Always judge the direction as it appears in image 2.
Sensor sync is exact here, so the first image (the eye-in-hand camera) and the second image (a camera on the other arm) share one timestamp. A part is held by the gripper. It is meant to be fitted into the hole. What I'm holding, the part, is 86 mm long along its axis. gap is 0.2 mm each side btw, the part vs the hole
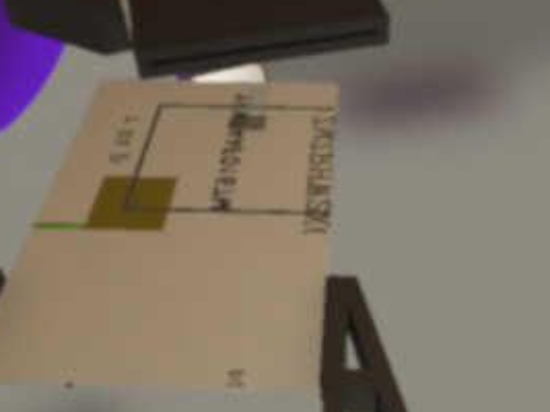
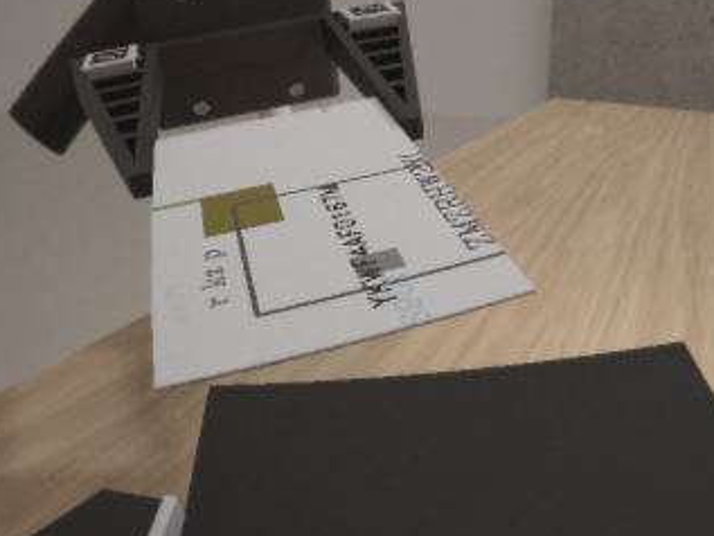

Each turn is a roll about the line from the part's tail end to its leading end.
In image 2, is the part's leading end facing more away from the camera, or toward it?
toward
